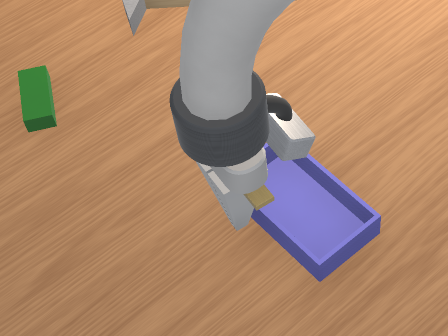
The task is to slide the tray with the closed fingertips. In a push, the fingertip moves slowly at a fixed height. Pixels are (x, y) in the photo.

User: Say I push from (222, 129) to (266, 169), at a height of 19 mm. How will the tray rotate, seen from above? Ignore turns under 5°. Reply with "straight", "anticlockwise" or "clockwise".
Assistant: straight
